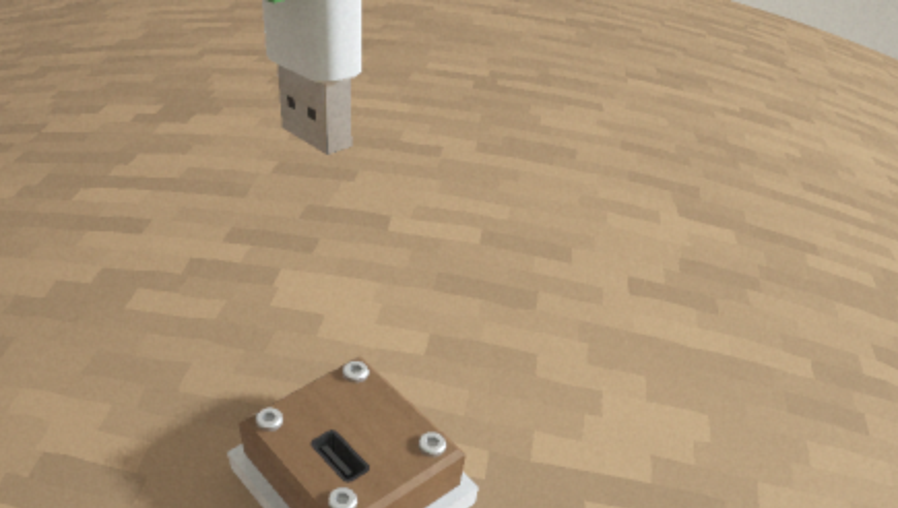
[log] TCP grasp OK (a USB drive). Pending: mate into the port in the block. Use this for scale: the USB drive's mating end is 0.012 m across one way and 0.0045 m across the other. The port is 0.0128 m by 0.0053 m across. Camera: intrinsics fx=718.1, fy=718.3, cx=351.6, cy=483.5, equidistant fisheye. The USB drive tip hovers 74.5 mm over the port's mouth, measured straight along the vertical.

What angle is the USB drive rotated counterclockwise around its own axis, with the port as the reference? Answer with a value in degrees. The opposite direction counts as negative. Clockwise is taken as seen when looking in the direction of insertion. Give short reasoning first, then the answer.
Across its lower end, its midline runs from (303, 142) to (328, 133)
Matched to the port, that would run from (303, 142) to (328, 133)
So it's rolled about 0°
Answer: 0

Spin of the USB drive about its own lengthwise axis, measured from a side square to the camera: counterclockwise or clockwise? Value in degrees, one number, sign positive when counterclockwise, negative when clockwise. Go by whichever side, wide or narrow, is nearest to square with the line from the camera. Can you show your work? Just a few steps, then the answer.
Across its lower end, its midline runs from (303, 142) to (328, 133)
Square to the camera, that would run from (300, 138) to (331, 136)
So it's rolled about 33° counterclockwise
Answer: 33

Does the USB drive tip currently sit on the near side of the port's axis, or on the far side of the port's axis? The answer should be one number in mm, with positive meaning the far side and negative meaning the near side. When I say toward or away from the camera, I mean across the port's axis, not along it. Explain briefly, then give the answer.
Lower end at (315, 137), port at (339, 455)
Gap along the axis ≈ 74.5 mm
Pushed straight in, it lands at (331, 446)
Its miss has a component of 9.8 px to the far side
Scale that way ≈ 3.59 px/mm
Offset = 9.8 / 3.59 = 2.7 mm
Answer: 2.7

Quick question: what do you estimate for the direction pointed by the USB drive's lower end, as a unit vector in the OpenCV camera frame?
[0.01, 0.57, 0.82]

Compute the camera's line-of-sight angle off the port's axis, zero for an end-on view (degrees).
37

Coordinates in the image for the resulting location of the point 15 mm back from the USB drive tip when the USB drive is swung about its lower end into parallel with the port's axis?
(311, 45)
